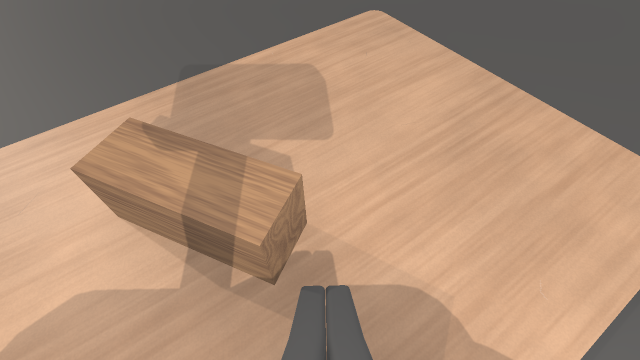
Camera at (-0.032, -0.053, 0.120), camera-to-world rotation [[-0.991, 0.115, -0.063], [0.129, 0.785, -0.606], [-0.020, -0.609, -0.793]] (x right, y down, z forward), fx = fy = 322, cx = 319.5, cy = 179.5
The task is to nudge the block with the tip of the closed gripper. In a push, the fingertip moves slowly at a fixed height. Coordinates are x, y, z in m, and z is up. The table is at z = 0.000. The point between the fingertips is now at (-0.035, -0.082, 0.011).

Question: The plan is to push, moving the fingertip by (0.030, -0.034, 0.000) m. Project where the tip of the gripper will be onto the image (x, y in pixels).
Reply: (235, 232)

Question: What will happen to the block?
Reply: It slides along with almost no turn.

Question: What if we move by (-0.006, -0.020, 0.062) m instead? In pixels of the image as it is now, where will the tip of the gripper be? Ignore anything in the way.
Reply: (338, 132)

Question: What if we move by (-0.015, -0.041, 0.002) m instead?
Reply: (349, 200)

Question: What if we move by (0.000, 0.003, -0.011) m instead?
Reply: (327, 331)

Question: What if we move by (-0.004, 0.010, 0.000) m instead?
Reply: (343, 346)
